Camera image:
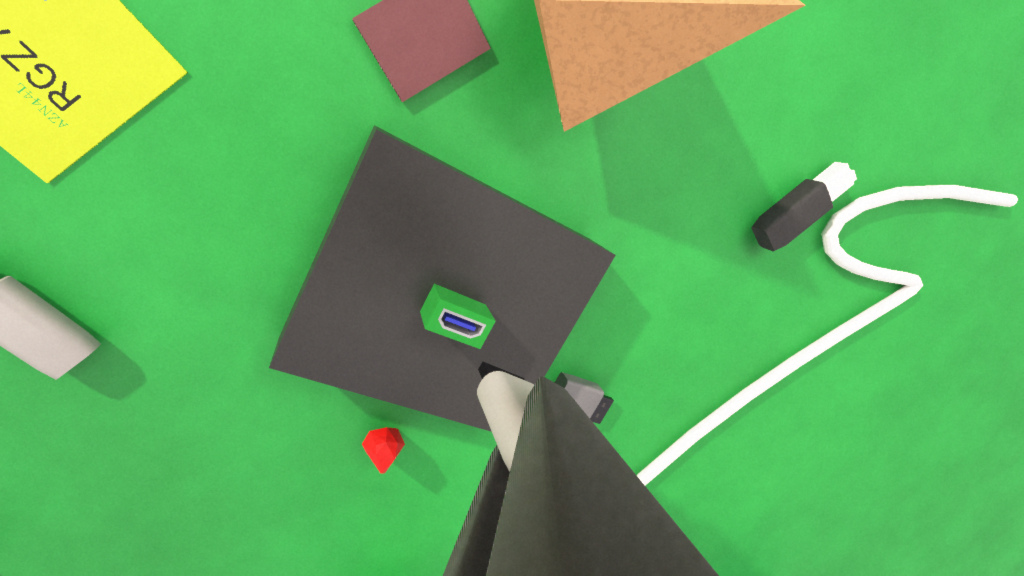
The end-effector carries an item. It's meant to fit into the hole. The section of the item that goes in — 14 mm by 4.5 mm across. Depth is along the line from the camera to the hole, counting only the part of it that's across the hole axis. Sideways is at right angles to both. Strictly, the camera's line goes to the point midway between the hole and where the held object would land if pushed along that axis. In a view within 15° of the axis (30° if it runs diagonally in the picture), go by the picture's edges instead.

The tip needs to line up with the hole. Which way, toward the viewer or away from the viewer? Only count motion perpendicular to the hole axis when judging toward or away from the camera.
toward
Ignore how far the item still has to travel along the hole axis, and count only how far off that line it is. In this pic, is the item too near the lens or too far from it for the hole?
Too far
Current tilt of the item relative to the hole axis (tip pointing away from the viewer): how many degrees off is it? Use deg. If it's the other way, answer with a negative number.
+2
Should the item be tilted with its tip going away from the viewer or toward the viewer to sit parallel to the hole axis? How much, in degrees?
toward, 2°
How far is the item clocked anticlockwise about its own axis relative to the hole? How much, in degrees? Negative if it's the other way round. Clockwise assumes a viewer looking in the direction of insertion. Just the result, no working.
-2
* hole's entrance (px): [460, 325]
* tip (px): [499, 376]
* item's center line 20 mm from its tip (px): [520, 415]
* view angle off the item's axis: 33°
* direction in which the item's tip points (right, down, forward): [-0.28, -0.32, 0.91]
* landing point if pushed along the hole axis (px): [477, 330]
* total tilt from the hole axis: 2°
